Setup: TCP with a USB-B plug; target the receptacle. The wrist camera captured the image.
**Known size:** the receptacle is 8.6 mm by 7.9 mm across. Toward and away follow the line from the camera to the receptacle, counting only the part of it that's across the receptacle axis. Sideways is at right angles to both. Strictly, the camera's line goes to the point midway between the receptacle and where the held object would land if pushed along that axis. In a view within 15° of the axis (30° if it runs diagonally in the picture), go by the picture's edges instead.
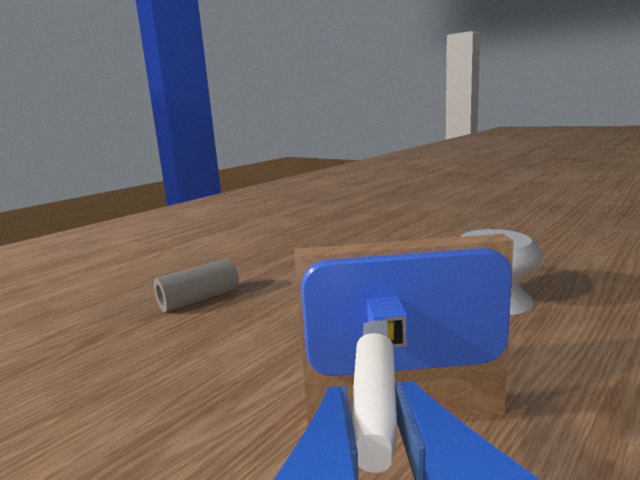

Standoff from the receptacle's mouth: 3 mm

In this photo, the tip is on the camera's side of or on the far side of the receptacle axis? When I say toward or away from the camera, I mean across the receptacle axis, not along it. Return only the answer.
Camera's side

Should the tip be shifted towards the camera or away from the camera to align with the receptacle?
Away

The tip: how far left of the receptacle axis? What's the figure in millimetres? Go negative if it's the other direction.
4
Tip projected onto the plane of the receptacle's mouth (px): (373, 326)
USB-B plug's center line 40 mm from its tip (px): (373, 425)

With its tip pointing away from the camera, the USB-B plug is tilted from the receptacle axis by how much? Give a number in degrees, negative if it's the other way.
-2
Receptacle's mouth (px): (390, 332)

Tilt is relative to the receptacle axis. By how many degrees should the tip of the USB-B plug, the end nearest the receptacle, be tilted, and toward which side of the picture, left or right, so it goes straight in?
11° to the left

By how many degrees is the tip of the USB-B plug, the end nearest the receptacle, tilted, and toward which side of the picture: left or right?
11° to the right
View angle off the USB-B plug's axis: 33°
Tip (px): (375, 330)
